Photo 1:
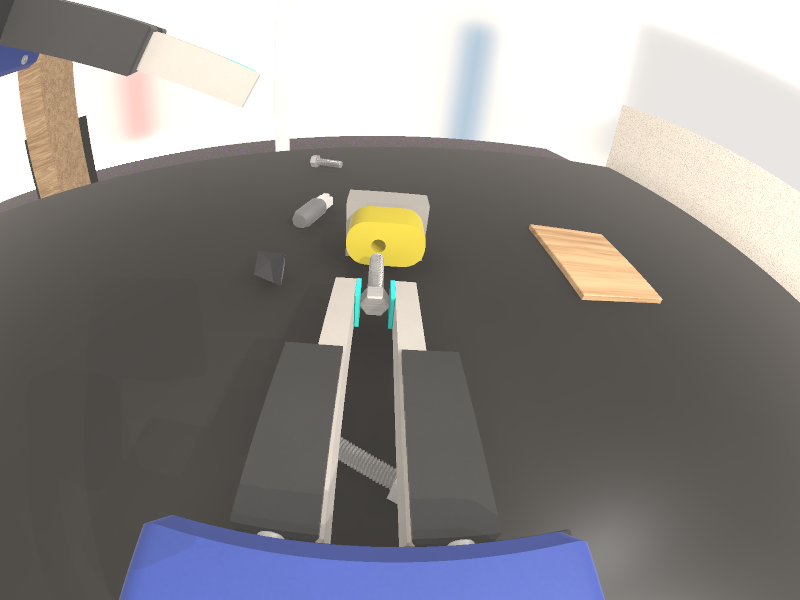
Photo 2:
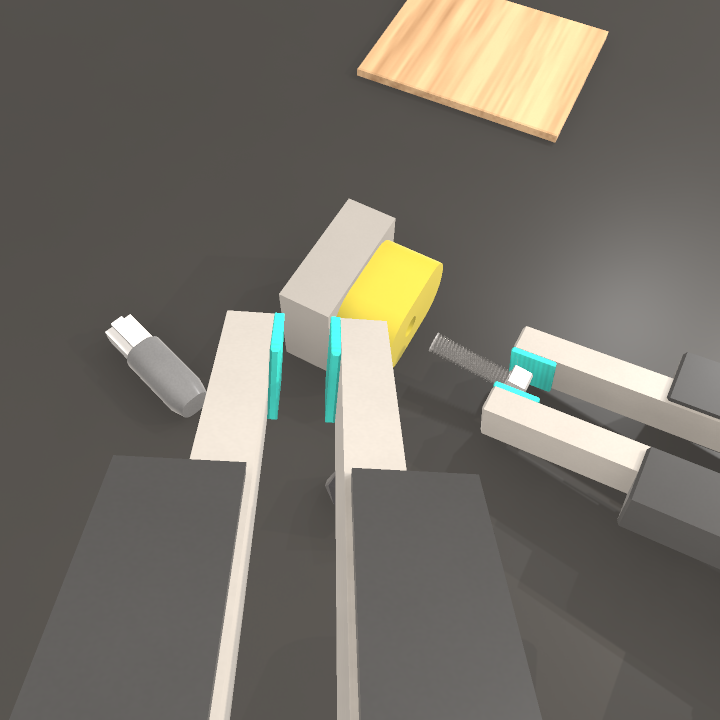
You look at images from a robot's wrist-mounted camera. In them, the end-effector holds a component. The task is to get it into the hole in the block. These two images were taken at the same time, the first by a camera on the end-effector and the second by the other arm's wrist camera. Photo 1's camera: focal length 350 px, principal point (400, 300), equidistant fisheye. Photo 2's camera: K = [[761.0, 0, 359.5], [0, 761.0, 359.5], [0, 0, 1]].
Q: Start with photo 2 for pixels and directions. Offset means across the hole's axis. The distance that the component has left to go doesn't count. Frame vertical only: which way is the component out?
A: Toward the bottom
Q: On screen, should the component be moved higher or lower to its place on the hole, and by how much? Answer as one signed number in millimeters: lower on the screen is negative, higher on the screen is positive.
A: +1.6 mm
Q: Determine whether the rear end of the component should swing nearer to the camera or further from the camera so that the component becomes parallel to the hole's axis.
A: nearer
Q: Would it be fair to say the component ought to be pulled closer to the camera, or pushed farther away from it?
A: pulled
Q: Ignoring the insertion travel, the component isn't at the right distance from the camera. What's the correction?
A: Bring it closer to the camera.
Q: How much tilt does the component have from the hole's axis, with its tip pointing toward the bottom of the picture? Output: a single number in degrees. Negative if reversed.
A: -3
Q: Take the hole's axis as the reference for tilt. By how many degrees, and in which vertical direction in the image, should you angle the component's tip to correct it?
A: 3° down
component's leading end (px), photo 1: (377, 258)
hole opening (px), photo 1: (378, 246)
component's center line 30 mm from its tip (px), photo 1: (374, 296)
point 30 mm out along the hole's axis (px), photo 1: (376, 276)
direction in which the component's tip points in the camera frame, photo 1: [-0.01, -0.70, 0.72]
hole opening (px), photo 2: (410, 326)
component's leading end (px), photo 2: (433, 341)
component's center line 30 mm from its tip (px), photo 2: (507, 380)
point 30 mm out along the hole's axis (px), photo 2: (486, 361)
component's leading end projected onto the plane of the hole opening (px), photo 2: (409, 330)
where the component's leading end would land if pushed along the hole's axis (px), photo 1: (377, 250)
